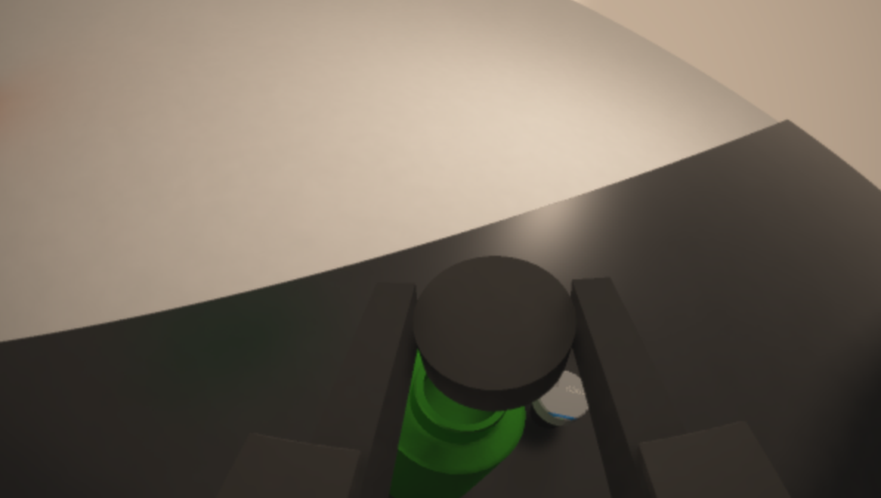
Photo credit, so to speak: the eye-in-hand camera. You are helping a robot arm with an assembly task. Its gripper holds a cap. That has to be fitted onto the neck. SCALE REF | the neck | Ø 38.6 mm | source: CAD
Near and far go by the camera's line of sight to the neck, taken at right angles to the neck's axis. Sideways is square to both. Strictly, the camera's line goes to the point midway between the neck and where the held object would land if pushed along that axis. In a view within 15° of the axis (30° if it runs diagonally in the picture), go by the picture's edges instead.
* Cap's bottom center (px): (494, 343)

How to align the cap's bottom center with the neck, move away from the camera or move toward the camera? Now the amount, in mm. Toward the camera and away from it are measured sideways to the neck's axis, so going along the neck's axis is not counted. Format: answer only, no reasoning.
6.9 mm away

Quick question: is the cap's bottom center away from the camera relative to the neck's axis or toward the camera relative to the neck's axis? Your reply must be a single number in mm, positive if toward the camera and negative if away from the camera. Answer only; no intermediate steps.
6.9

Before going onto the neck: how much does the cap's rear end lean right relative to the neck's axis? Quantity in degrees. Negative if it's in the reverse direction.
-13

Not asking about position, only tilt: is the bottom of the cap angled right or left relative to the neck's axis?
Right
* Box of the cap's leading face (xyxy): [420, 286, 568, 411]
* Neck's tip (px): (463, 388)
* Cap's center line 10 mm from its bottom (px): (494, 326)

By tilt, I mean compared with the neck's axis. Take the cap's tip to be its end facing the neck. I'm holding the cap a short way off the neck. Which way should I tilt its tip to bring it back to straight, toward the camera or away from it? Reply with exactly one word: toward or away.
toward

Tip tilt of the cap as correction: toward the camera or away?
As correction, the tip should be tilted 9° toward the camera.
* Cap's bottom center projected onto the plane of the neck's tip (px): (461, 404)
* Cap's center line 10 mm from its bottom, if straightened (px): (504, 326)
